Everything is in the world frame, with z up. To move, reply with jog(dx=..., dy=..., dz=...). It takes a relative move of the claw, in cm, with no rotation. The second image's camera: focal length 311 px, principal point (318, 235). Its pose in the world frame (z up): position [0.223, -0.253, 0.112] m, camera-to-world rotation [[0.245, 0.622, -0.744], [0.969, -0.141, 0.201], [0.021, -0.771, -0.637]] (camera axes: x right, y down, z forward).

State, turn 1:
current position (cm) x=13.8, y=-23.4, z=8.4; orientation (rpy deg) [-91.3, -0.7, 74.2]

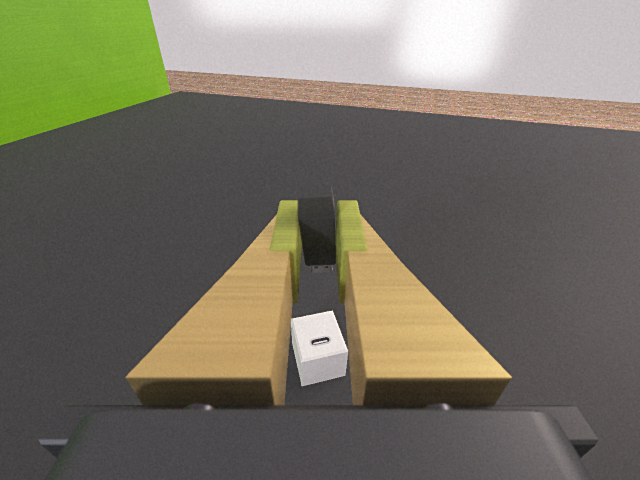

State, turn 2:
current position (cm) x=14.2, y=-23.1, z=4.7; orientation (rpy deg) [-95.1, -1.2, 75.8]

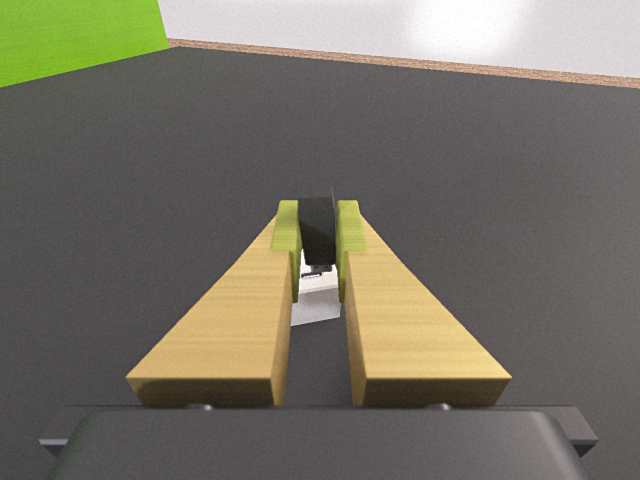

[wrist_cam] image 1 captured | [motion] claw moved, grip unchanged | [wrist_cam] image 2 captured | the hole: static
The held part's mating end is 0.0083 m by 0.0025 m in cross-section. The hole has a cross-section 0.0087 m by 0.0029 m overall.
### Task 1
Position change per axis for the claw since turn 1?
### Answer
x=0.4, y=0.3, z=-3.7
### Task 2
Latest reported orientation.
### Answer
[-95.1, -1.2, 75.8]
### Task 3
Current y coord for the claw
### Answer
-23.1
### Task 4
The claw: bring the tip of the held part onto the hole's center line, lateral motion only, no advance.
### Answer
jog(dx=-0.6, dy=-0.2, dz=0.0)
